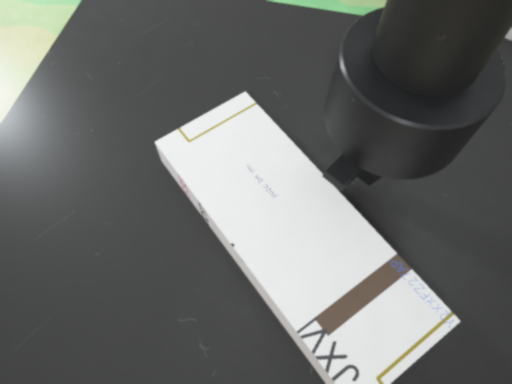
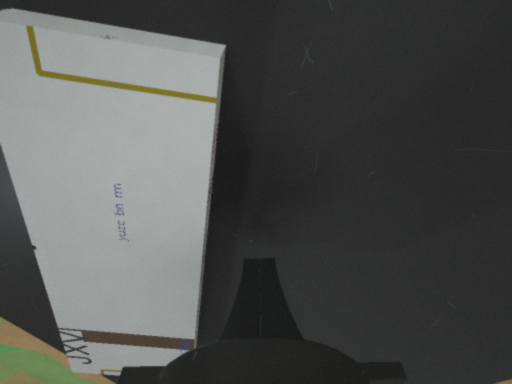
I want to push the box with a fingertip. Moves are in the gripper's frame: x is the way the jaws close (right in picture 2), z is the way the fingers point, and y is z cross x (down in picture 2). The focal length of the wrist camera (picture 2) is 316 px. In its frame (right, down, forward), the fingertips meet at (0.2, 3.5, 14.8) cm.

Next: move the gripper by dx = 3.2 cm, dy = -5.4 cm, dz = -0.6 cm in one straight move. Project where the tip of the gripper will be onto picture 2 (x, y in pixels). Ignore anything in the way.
(348, 177)

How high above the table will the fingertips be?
2.2 cm

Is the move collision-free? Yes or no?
Yes
